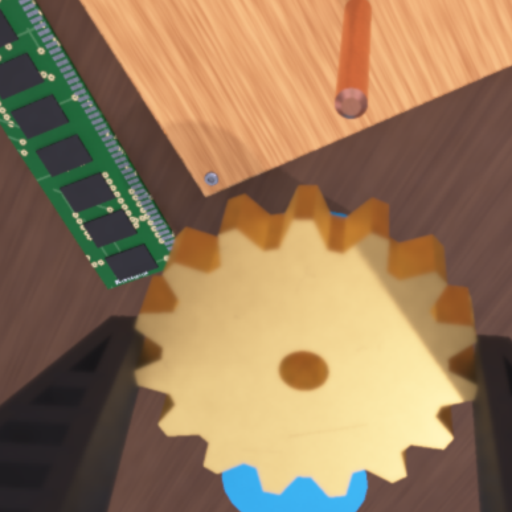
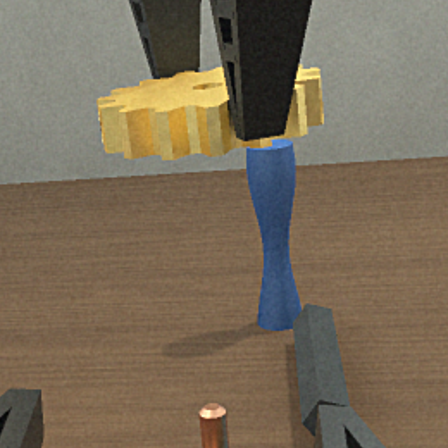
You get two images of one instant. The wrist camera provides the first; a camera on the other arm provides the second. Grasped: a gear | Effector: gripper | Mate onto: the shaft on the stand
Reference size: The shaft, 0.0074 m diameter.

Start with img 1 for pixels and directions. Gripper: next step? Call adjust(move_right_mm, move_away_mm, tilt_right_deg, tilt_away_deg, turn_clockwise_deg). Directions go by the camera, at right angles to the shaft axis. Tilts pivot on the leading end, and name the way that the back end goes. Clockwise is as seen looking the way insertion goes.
adjust(4.1, -5.4, 0, 2, 0)
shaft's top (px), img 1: (350, 106)
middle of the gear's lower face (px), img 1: (308, 330)
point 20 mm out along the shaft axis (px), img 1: (347, 149)
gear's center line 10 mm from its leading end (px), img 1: (304, 369)
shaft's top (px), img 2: (211, 406)
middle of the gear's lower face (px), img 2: (212, 130)
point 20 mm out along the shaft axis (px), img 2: (205, 337)
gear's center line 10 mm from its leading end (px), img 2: (207, 88)
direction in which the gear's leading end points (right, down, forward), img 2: [0.14, 0.91, 0.39]
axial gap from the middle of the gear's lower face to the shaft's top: 73.6 mm
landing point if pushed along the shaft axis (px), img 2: (235, 409)
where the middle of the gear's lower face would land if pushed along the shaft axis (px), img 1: (330, 127)
